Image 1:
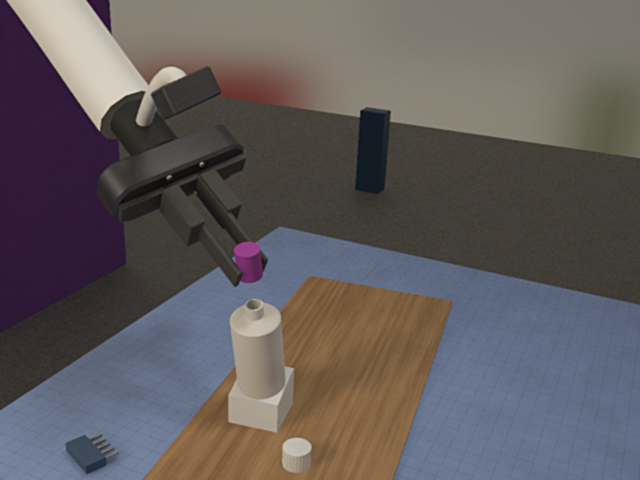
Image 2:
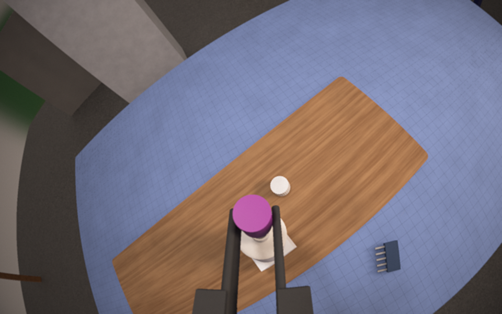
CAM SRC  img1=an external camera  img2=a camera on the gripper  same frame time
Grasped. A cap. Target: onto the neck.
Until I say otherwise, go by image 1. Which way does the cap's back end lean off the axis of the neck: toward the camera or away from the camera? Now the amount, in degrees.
away, 1 deg
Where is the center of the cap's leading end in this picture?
(250,275)
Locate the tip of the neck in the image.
(254,304)
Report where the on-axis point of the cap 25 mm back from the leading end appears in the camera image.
(247,252)
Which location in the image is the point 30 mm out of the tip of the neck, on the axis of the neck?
(251,278)
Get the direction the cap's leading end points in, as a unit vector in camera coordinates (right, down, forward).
[0.03, 0.82, 0.57]
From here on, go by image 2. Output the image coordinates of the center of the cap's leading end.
(256,222)
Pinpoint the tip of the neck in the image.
(259,231)
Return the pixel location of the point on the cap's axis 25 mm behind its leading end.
(252,214)
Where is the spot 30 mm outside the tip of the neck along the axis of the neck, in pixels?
(255,223)
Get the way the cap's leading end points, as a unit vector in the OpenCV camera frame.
[0.12, 0.47, 0.87]
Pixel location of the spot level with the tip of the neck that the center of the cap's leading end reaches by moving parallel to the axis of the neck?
(260,230)
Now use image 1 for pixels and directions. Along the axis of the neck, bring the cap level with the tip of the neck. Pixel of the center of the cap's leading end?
(253,305)
